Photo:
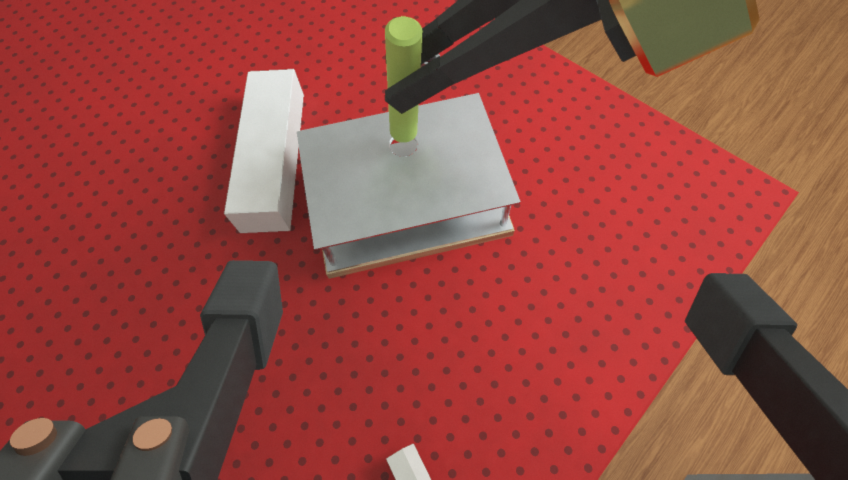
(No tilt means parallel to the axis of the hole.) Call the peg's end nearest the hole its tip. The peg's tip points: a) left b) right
a

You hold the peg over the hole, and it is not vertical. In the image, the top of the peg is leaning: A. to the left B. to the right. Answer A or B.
B

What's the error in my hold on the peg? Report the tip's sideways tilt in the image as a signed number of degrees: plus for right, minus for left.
-4°

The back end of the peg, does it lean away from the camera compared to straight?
No
